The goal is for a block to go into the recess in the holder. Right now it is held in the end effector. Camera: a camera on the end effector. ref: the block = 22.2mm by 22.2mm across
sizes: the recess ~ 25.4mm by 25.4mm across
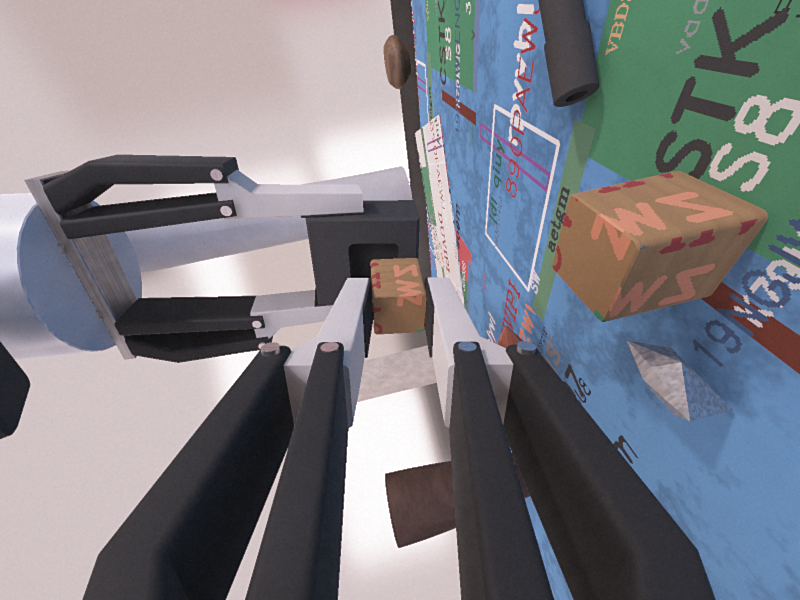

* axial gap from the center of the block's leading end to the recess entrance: 13.5 mm
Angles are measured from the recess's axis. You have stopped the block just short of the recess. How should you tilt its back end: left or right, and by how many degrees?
Left, 3.4°
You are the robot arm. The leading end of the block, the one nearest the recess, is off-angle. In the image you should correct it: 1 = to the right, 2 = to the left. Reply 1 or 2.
1
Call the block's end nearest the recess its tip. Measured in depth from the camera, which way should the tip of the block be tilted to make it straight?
Away from the camera
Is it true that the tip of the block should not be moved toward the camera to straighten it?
Yes
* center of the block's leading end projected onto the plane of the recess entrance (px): (394, 265)
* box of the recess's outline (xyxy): [347, 243, 399, 288]
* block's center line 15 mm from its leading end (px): (397, 298)
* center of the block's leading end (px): (394, 277)
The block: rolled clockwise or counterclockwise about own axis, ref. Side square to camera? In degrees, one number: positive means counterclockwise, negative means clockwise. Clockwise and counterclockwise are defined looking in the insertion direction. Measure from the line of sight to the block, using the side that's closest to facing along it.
-5.9
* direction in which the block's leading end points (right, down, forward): [-0.09, -0.66, 0.75]
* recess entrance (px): (374, 266)
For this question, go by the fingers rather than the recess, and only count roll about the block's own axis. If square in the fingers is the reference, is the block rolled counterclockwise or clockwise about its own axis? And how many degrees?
0.7 degrees clockwise
